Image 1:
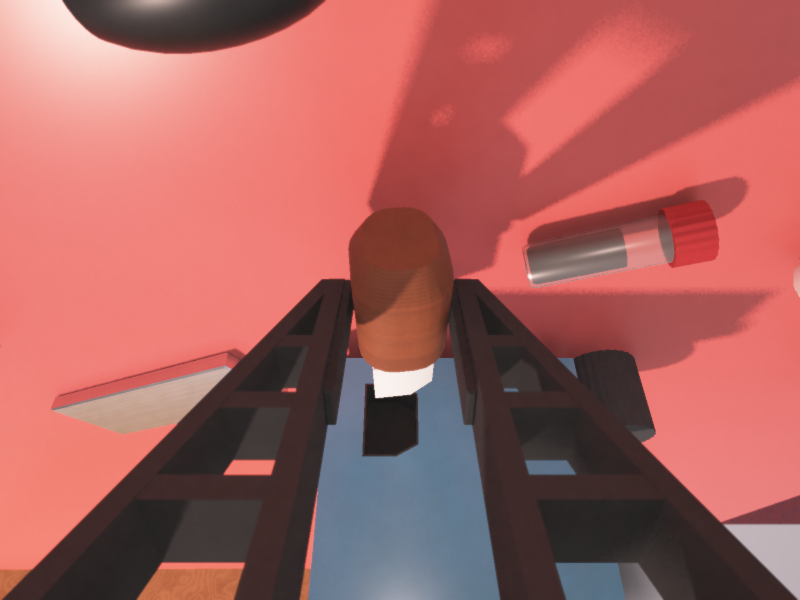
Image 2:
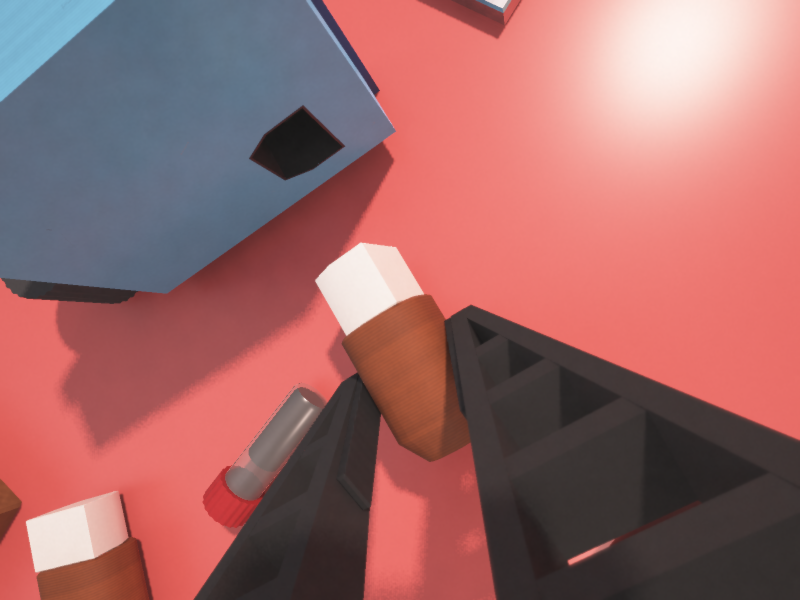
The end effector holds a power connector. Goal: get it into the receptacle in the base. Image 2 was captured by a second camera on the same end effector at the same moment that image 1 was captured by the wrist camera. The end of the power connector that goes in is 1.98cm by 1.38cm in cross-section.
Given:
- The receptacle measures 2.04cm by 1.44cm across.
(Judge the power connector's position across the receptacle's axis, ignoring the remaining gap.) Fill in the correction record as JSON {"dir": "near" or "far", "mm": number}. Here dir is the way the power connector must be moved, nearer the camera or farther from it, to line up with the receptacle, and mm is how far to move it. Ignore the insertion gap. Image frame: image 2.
{"dir": "near", "mm": 6}
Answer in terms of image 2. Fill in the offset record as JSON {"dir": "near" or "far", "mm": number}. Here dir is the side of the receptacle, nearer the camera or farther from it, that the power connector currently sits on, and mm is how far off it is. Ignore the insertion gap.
{"dir": "far", "mm": 6}
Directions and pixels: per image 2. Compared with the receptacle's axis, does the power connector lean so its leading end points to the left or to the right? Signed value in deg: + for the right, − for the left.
-1
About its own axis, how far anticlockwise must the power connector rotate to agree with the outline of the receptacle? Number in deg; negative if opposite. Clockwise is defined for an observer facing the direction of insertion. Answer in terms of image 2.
-7
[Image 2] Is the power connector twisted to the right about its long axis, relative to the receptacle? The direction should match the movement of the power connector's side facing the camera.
no
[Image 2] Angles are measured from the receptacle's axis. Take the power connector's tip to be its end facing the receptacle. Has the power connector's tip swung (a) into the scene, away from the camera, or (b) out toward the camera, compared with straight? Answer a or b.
b
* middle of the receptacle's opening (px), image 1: [390, 418]
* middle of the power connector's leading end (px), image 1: [399, 359]
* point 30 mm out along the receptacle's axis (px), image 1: [388, 373]
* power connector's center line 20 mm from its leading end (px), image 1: [399, 312]
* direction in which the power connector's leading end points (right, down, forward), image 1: [0.00, 0.60, 0.80]
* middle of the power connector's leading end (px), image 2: [354, 262]
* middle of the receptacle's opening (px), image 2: [296, 149]
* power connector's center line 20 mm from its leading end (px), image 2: [401, 343]
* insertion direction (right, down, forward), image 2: [-0.49, -0.85, 0.18]
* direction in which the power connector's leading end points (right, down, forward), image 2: [-0.51, -0.85, 0.12]
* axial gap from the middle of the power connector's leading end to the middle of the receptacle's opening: 26 mm
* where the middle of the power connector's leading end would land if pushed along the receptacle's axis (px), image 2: [299, 165]
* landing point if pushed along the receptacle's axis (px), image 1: [400, 399]
